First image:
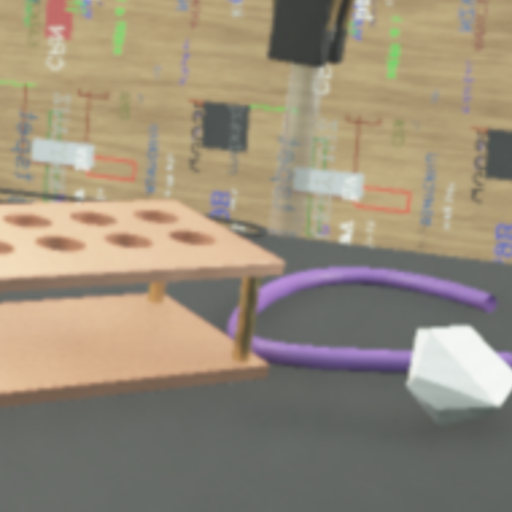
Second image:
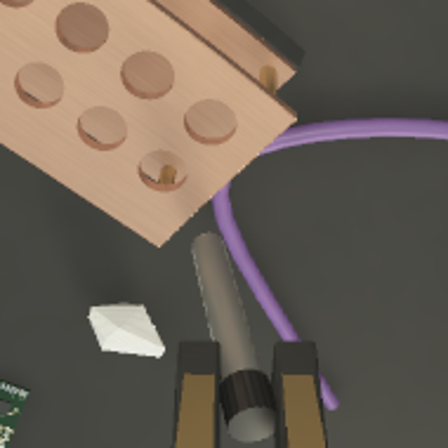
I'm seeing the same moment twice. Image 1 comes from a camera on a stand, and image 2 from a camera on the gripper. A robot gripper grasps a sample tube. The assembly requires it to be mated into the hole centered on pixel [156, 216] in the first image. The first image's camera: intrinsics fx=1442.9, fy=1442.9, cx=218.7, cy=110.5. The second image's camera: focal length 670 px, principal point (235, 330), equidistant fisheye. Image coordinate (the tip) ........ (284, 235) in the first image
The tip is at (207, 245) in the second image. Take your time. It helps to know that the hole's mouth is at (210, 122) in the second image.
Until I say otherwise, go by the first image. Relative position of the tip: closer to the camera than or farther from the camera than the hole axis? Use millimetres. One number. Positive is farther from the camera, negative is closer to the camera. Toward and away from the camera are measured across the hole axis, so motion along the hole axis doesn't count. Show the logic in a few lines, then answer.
The first image: tip at (284, 235), hole at (156, 216)
The second image: tip at (207, 245), hole at (210, 122)
Let g be the gap along the axis, d the offset away from the first image's camera, and s the offset to the right in the first image
s ≈ 35.7 mm
In the first image it looks -0.7 mm out along the axis: 0.96 g + 0.26 d - 0.01 s = -0.7
In the second image it looks 5.4 mm across the axis (right is positive): 0.91 d + 0.42 s = 5.4
Solving: g = 2.5 mm, d = -10.5 mm
Answer: -10.5
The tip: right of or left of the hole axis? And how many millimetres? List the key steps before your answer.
Tip at (284, 235), hole at (156, 216)
Gap along the axis ≈ 2.6 mm
Pushed straight in, it lands at (283, 245)
Its miss has a component of 129.8 px right
Scale that way ≈ 3.63 px/mm
Offset = 129.8 / 3.63 = 35.8 mm
Answer: 35.8 mm right
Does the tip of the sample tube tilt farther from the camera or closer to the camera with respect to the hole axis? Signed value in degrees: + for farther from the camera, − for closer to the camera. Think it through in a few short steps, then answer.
If it were straight, the sample tube would be seen about 75° from end-on
It's seen about 89° from end-on
Its tail end leans 89 - 75 = 14° farther from the camera, so its tip points closer to the camera
Answer: -14
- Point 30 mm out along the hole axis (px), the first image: (170, 112)
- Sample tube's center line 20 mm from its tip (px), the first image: (295, 162)
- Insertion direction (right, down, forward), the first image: [-0.13, 0.97, 0.19]
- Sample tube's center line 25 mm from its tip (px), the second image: (222, 302)
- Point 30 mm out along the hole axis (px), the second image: (197, 189)
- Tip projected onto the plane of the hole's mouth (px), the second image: (208, 239)
